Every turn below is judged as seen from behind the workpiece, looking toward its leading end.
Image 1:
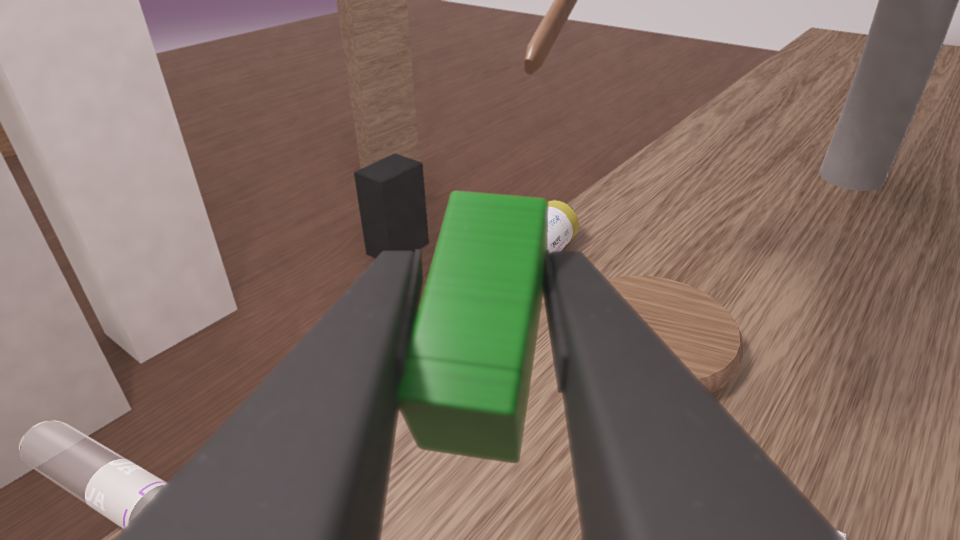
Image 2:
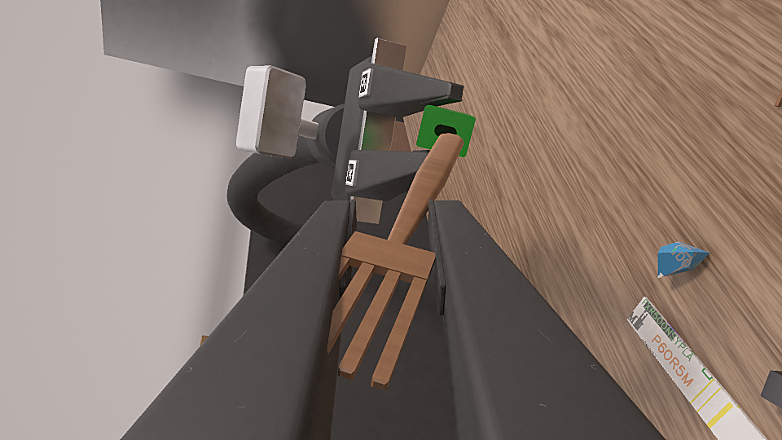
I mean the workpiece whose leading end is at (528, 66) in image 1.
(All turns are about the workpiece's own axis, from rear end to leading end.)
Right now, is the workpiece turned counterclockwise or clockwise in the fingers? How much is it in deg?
clockwise, 8°

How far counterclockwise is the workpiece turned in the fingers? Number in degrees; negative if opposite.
-8
